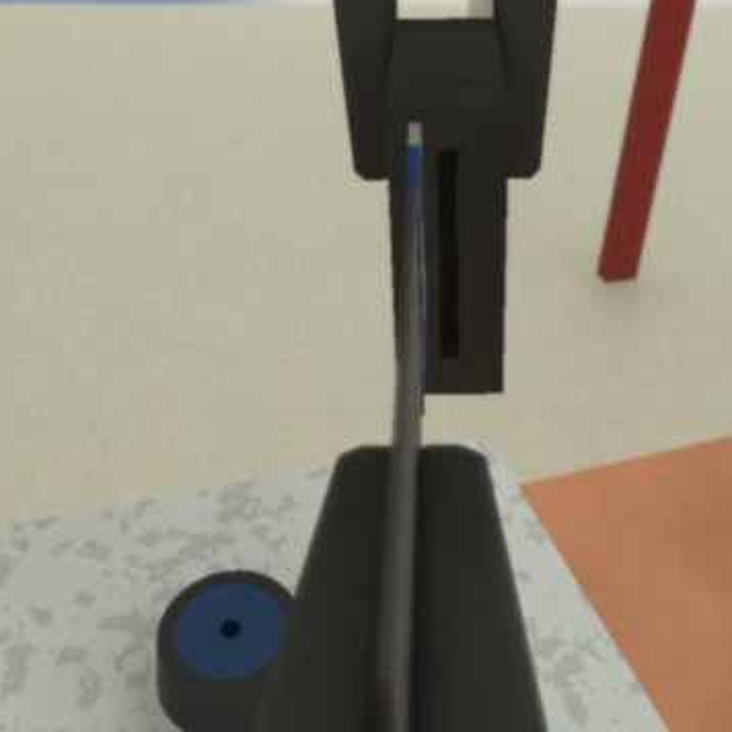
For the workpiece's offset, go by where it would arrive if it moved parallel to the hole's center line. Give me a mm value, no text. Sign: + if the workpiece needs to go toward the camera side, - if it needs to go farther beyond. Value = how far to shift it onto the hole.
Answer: -4.6
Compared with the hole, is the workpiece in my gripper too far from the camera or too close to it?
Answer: It's too close to the camera.
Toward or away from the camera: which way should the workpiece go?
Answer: Away from the camera
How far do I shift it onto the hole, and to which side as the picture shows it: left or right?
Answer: 2.8 mm to the right
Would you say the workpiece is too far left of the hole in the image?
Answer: Yes
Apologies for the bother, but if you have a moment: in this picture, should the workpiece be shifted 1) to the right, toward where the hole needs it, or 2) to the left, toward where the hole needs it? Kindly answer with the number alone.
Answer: 1
